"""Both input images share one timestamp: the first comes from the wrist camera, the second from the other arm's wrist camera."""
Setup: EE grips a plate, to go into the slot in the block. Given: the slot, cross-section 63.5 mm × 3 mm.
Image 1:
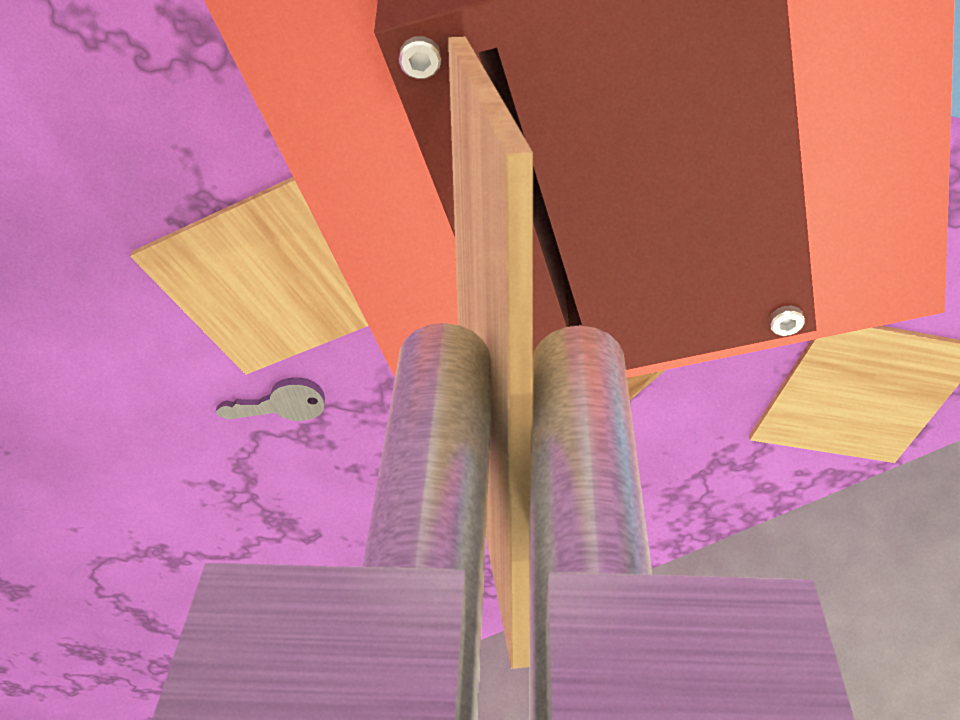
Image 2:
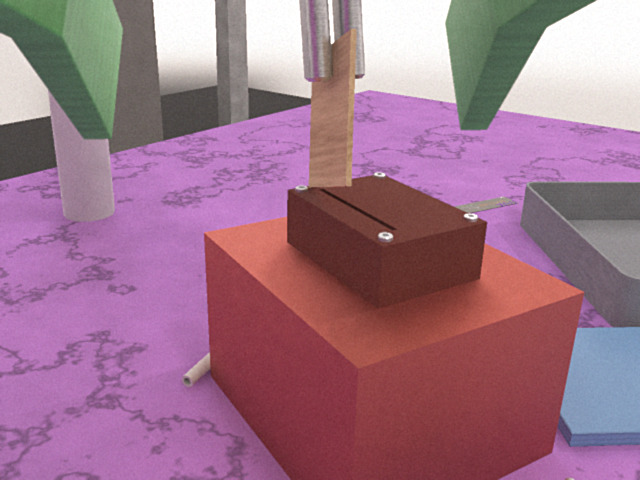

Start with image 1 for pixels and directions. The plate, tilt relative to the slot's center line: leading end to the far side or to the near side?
far side
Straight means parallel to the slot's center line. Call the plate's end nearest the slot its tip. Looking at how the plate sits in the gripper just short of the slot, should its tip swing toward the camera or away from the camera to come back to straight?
Its tip should swing 19° toward the camera.
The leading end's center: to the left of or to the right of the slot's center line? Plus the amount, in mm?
left, 12.8 mm
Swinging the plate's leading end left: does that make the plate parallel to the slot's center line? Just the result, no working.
no
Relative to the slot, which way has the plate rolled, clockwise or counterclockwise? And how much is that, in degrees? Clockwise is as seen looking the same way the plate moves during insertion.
clockwise, 16 deg
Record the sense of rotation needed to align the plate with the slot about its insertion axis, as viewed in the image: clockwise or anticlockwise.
anticlockwise
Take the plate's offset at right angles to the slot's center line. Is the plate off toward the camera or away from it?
toward
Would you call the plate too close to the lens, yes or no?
Yes
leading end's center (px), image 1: (462, 235)
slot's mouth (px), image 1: (538, 210)
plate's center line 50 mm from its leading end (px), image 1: (501, 373)
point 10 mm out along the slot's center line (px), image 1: (541, 247)
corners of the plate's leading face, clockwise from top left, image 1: (448, 38), (465, 37), (475, 403), (460, 404)
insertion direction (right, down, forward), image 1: [-0.01, -0.71, 0.71]
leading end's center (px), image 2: (327, 187)
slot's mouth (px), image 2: (354, 207)
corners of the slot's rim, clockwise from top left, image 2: (318, 189), (323, 188), (397, 229), (392, 230)
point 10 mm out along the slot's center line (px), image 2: (355, 188)
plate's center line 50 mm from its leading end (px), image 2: (331, 80)
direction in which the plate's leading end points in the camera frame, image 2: [-0.03, 1.00, 0.06]
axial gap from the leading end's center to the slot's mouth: 10.4 mm
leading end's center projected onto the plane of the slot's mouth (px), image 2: (327, 207)
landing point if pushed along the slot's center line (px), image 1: (462, 197)
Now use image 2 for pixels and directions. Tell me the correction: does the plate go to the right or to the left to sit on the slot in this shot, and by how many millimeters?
To the right, 13.3 millimeters
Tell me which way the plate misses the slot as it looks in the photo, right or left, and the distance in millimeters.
Left, 13.3 millimeters
